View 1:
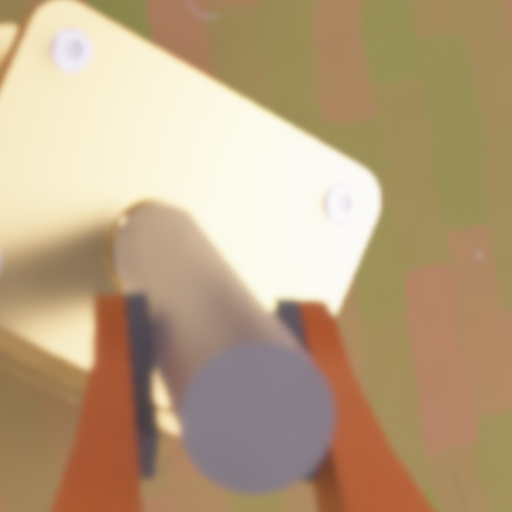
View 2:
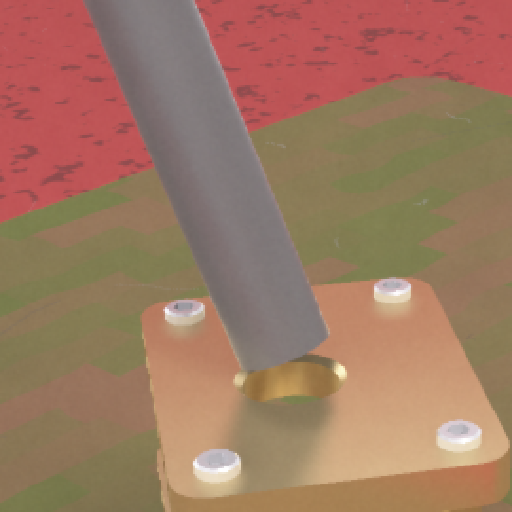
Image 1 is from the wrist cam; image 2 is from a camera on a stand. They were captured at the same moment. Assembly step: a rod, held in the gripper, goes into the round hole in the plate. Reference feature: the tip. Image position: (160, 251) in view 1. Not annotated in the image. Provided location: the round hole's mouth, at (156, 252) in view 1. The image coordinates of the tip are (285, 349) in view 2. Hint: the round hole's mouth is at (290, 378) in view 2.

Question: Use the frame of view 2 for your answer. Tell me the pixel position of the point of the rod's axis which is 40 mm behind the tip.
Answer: (150, 29)
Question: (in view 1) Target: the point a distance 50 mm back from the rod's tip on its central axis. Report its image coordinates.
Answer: (207, 332)
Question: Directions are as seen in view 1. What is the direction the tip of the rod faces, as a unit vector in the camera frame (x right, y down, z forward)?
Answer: [-0.05, -0.26, 0.96]
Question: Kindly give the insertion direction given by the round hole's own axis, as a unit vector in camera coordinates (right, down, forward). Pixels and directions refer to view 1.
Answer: [-0.37, -0.08, 0.93]
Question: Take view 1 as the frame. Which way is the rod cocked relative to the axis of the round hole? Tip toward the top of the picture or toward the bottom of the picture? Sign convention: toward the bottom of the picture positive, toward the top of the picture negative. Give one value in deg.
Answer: -9
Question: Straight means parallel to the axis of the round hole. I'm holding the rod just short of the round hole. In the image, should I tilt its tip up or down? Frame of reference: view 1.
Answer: Down
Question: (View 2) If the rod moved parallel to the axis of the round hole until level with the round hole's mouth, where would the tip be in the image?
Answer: (286, 374)
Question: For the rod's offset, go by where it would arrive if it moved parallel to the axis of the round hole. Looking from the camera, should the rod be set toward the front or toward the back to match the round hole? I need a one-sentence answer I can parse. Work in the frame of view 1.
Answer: It should be set toward the back.
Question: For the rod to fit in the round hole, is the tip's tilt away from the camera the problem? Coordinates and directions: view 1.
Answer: Yes
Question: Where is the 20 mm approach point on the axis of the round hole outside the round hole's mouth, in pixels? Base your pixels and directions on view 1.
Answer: (228, 248)
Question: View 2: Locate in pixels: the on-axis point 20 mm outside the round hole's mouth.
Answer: (280, 223)
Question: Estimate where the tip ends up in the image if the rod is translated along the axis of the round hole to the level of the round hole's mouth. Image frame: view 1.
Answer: (149, 251)
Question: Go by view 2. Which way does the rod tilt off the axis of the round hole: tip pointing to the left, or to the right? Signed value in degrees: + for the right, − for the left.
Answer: 18
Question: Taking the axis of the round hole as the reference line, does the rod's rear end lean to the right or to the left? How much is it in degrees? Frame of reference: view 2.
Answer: Left, 18°
